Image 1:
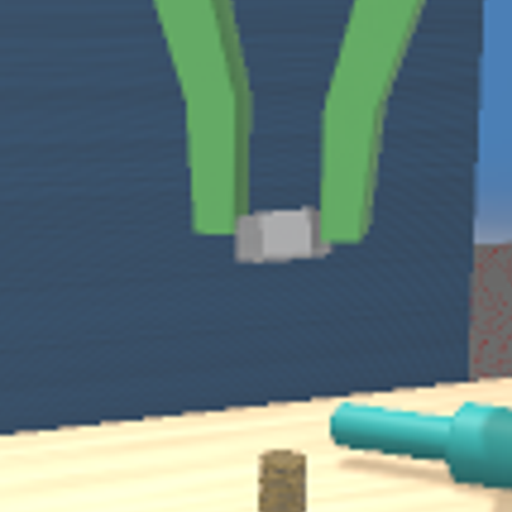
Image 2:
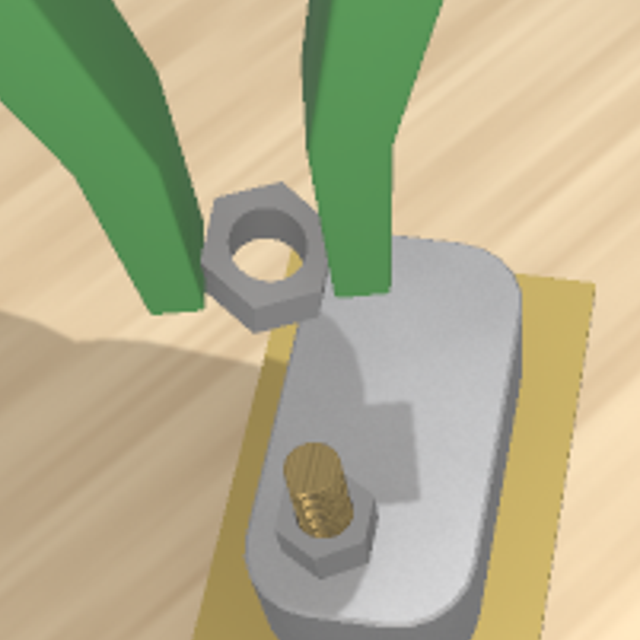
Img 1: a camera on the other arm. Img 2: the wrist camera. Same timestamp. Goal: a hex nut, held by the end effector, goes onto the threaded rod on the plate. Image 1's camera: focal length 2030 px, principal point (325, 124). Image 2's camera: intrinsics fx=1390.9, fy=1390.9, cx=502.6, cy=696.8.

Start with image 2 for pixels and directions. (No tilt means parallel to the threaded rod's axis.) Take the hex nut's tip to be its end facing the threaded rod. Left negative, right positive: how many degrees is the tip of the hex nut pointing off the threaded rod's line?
-7.0°
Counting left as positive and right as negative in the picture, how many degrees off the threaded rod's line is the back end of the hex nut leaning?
-7.0°
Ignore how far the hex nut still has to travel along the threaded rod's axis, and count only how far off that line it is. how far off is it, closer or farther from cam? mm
farther, 4.7 mm
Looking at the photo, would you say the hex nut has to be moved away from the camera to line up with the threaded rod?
No
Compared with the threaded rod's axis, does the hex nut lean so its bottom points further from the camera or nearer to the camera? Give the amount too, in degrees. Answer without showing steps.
Further, 14.2°
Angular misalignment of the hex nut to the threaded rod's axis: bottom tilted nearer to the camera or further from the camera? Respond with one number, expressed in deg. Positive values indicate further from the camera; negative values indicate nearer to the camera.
14.2
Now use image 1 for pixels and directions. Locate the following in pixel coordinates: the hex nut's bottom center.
(285, 257)
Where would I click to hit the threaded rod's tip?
(283, 456)
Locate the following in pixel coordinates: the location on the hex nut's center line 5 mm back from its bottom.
(282, 225)
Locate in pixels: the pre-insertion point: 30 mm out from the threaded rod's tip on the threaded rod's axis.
(289, 272)
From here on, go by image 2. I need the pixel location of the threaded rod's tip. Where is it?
(312, 466)
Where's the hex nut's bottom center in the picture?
(267, 273)
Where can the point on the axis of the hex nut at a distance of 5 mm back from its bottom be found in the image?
(268, 252)
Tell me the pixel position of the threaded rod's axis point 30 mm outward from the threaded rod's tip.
(275, 327)
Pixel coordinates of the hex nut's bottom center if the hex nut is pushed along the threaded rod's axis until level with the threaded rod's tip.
(309, 435)
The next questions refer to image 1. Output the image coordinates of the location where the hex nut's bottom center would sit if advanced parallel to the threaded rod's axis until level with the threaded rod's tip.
(278, 464)
